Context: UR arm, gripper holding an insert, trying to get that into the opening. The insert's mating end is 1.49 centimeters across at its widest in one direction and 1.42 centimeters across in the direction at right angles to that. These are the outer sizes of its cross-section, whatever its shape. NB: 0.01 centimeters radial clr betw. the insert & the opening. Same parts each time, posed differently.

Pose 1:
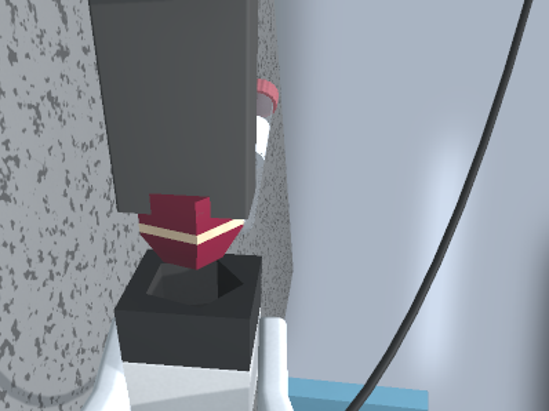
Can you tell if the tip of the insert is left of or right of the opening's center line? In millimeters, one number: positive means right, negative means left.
0
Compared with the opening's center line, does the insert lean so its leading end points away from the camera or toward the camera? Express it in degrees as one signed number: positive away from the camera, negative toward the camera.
0
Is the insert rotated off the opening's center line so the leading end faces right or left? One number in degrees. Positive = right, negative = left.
0

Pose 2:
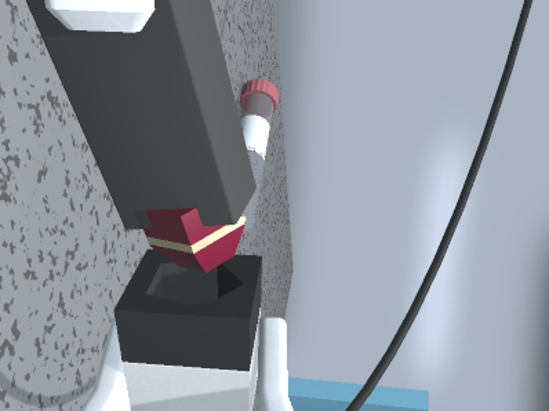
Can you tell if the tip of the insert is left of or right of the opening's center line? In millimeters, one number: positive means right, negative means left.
2
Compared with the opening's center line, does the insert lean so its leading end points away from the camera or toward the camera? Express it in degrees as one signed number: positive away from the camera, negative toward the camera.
3
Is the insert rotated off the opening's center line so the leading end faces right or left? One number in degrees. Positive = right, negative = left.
14

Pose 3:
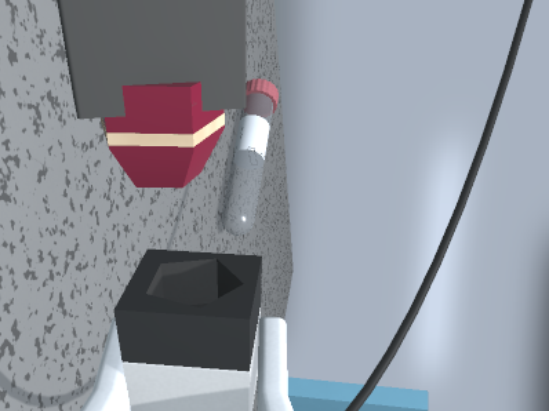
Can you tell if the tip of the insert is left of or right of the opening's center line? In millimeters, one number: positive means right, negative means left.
-3
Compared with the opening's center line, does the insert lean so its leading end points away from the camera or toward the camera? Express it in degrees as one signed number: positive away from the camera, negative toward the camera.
0
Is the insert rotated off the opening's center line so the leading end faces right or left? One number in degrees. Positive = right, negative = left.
0

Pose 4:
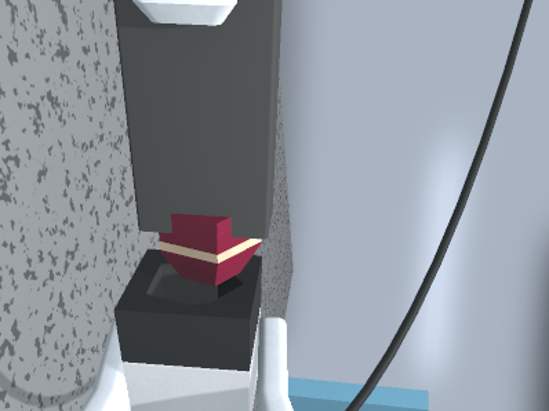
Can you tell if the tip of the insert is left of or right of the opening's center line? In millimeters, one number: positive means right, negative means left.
3
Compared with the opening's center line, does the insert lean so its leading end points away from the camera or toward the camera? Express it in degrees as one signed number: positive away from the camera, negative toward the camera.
1
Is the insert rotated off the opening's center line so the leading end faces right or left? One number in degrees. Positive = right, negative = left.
0

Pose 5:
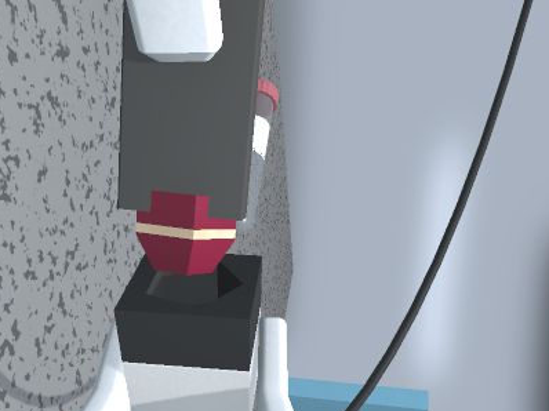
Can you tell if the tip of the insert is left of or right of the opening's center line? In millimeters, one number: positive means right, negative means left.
-2
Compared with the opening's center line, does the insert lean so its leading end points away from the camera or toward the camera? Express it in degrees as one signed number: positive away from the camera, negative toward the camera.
-20
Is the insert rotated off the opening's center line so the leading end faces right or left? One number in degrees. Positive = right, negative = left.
-7

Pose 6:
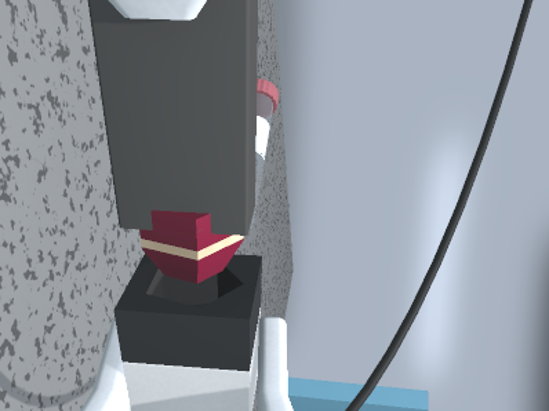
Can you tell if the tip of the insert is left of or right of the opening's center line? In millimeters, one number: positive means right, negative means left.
0
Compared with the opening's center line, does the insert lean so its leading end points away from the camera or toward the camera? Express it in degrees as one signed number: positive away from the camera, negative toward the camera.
0
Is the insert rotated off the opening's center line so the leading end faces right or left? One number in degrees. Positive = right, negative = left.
0

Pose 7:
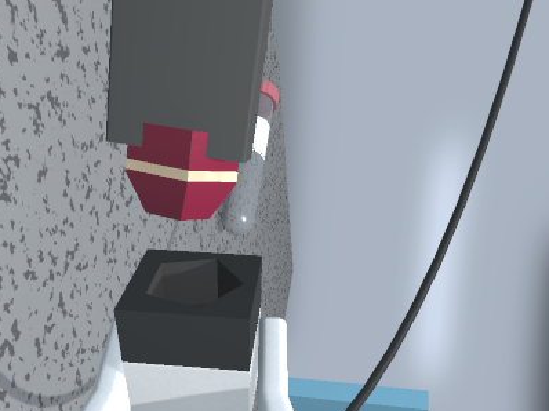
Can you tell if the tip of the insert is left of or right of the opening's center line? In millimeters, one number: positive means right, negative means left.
-2
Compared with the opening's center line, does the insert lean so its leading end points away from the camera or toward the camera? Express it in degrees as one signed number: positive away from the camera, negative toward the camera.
-13
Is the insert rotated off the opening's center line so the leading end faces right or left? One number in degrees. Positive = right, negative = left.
-9

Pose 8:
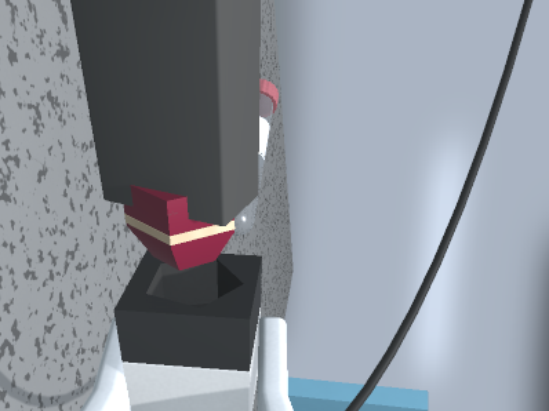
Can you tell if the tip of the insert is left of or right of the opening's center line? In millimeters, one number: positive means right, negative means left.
-1
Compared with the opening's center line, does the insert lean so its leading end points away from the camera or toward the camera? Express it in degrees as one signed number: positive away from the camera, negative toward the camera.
2
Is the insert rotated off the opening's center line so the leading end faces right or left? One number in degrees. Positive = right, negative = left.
1
